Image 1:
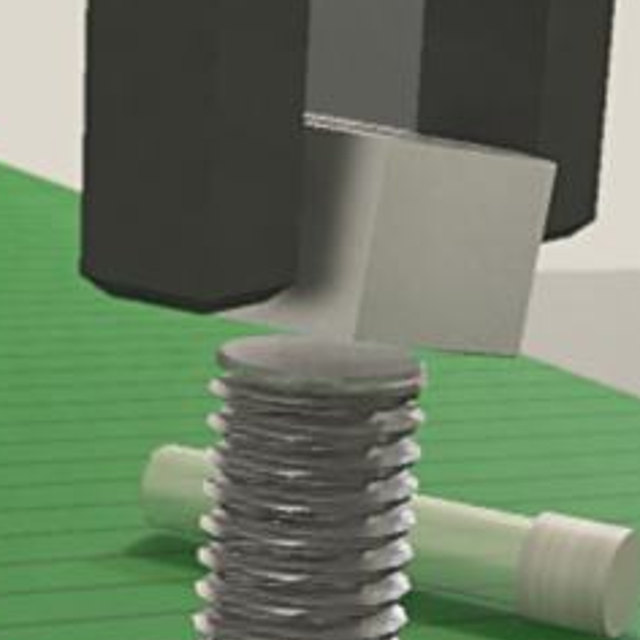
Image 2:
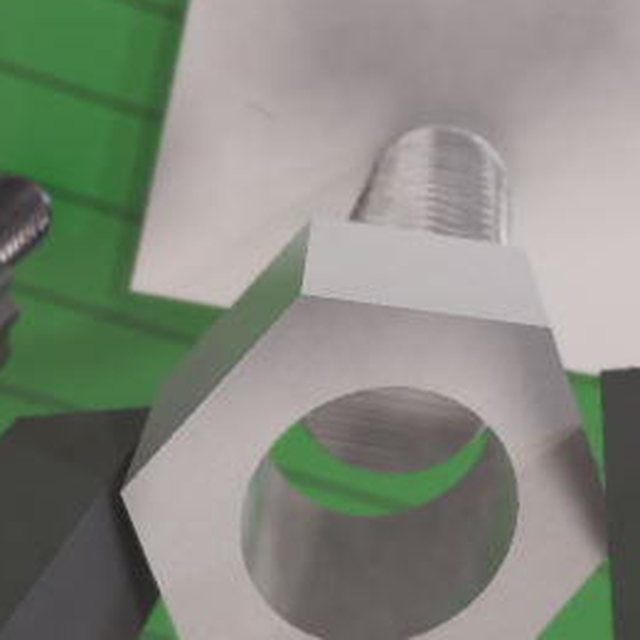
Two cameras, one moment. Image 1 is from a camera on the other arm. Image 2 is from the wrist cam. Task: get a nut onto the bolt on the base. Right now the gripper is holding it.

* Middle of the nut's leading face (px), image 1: [324, 317]
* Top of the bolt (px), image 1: [321, 355]
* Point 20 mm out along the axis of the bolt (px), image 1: [339, 132]
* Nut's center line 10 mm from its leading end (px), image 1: [344, 206]
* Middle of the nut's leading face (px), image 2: [381, 406]
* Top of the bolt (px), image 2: [396, 377]
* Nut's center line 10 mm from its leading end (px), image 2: [382, 466]
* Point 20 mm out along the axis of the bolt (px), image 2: [367, 498]
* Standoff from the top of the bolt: 3.7 mm
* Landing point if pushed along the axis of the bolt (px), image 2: [386, 387]
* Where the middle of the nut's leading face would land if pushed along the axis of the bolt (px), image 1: [321, 357]
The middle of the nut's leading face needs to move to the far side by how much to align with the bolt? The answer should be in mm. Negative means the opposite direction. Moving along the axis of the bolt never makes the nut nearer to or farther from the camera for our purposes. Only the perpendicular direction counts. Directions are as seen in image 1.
1.2
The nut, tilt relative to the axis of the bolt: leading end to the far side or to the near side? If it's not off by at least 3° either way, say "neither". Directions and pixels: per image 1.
Near side
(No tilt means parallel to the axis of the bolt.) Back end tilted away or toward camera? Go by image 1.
away
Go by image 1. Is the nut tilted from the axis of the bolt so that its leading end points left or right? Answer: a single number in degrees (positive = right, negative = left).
-5
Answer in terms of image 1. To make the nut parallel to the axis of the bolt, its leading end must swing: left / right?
Right
